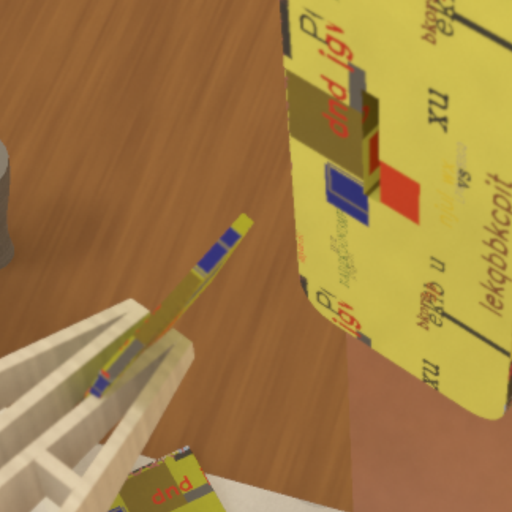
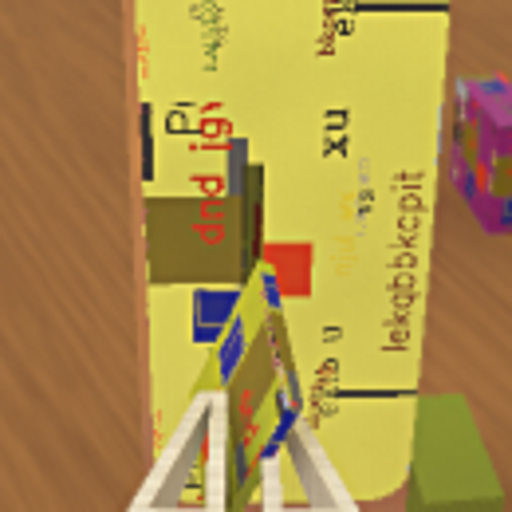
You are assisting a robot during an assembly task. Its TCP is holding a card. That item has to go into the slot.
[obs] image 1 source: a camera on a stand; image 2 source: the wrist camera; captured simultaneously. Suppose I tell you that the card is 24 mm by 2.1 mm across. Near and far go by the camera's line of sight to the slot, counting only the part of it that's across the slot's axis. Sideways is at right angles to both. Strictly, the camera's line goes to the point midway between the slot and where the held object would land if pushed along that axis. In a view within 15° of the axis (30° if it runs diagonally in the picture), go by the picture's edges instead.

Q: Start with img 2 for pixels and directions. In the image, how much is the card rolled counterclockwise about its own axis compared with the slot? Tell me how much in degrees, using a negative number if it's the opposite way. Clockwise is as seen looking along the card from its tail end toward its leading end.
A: -24

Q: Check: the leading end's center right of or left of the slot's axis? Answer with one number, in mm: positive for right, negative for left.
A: -4.1

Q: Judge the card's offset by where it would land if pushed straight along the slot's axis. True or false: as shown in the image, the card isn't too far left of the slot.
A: False

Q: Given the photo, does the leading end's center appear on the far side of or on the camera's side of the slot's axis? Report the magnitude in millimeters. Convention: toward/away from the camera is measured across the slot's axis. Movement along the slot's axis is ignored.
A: camera's side, 1.5 mm

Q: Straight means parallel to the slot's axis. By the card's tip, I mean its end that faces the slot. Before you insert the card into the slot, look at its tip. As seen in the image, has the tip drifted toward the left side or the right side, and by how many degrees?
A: The left side, 4 degrees

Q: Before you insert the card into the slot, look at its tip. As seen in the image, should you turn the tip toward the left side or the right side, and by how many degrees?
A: The right side, 4 degrees

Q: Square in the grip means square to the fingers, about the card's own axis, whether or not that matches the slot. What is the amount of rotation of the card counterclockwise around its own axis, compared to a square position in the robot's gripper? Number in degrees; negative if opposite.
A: -24

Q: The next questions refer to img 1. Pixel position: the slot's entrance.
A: (371, 148)

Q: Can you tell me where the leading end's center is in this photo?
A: (227, 247)

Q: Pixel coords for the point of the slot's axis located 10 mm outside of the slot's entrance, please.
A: (330, 188)

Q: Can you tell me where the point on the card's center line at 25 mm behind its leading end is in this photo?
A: (120, 366)

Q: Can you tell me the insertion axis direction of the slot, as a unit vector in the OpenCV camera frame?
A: [0.60, -0.64, 0.48]

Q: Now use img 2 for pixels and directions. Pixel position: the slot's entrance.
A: (252, 234)

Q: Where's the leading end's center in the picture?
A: (229, 330)

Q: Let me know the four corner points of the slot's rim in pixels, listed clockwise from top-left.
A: (242, 163), (264, 163), (262, 301), (241, 301)

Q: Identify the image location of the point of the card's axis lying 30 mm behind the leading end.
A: (252, 467)

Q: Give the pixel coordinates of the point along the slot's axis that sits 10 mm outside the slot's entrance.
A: (254, 267)

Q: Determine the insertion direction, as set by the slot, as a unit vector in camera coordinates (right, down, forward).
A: [-0.02, -0.62, 0.78]

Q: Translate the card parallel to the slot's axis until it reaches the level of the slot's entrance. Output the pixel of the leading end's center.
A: (226, 227)

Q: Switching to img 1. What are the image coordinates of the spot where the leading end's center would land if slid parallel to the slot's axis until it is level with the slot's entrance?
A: (349, 130)
